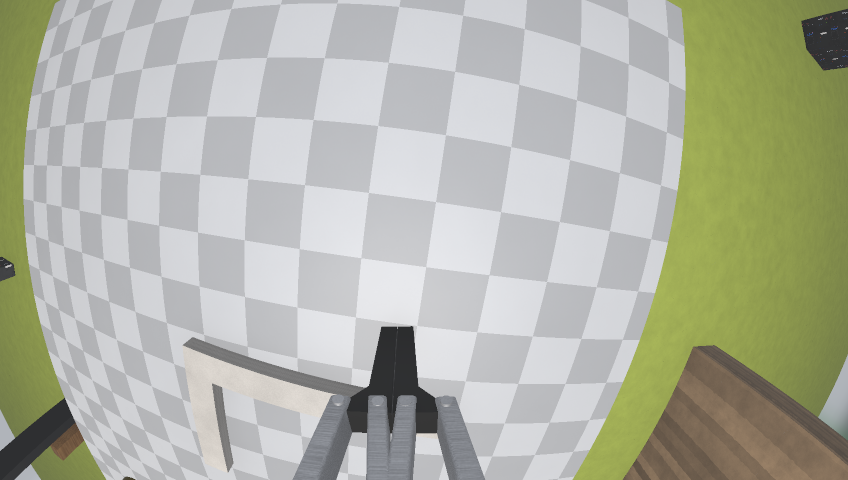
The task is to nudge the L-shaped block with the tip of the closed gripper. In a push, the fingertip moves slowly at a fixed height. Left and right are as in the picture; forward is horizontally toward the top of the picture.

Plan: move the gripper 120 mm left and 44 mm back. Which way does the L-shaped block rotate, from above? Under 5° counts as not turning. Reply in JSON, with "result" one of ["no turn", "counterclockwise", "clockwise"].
{"result": "counterclockwise"}

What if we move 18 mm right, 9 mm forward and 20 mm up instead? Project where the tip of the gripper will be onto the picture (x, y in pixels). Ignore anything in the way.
(435, 339)

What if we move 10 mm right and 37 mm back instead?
(417, 395)
